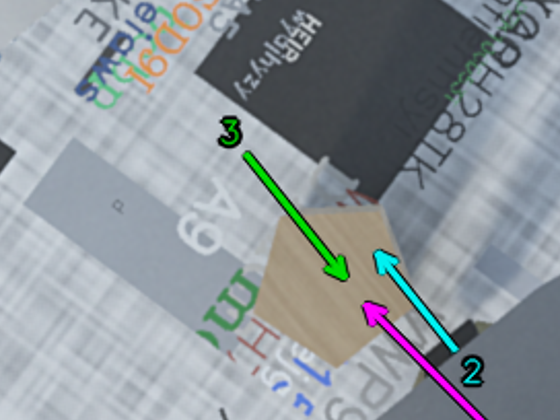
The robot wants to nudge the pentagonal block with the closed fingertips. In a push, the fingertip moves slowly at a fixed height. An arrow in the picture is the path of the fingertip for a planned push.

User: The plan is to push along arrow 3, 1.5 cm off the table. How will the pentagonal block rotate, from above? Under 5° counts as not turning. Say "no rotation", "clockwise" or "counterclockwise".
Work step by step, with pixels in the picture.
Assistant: The push goes from [246, 155] to [344, 276].
In the picture, it goes mostly down.
The center of mass is at [339, 271].
The push's line passes through the center of mass.
Pushing down, through the center of mass, slides it with almost no turn.
Answer: no rotation
